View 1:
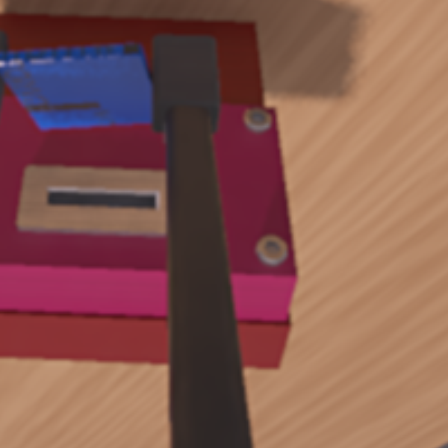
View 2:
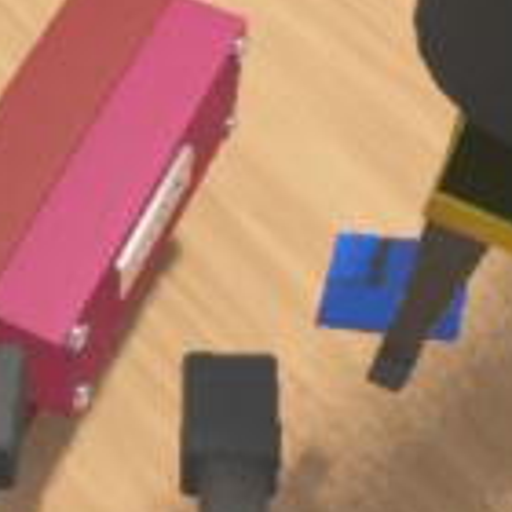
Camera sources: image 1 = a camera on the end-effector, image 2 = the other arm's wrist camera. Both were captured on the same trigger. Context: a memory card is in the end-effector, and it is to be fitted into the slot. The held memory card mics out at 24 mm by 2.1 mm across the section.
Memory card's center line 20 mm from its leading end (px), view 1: [81, 81]

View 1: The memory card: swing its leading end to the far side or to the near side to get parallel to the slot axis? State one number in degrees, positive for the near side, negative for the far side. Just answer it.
19

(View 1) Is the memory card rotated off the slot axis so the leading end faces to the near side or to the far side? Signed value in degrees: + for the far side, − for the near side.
19
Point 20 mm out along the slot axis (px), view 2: [233, 256]

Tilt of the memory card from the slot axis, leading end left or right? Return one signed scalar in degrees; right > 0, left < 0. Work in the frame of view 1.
10

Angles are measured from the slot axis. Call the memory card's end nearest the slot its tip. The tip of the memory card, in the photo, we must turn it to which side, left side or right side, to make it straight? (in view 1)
left
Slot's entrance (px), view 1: [102, 198]
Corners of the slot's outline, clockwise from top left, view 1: [48, 188], [157, 193], [157, 208], [46, 203]
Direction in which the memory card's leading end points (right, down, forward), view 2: [-0.92, -0.08, 0.38]

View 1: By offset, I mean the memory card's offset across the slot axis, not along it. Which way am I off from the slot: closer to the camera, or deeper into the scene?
Closer to the camera.

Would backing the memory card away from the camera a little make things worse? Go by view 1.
No
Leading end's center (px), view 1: [102, 120]
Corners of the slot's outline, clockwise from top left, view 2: [180, 177], [180, 185], [132, 270], [132, 262]

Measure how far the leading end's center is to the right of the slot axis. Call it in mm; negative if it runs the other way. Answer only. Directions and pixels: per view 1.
0
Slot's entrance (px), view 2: [156, 223]
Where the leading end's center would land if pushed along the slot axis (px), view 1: [103, 241]
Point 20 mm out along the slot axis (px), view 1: [101, 146]
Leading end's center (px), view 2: [327, 278]
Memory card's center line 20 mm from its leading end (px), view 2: [413, 287]
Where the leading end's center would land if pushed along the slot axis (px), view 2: [156, 203]
